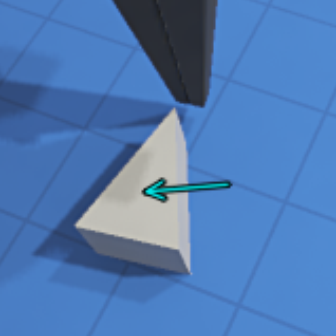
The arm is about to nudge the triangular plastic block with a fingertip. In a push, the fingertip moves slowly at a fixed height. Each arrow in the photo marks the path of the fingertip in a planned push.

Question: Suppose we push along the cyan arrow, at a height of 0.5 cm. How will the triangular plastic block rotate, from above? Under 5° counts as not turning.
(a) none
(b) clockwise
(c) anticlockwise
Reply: c

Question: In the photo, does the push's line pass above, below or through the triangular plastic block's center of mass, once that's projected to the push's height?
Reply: Above it

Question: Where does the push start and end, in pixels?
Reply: From [228, 184] to [146, 191]
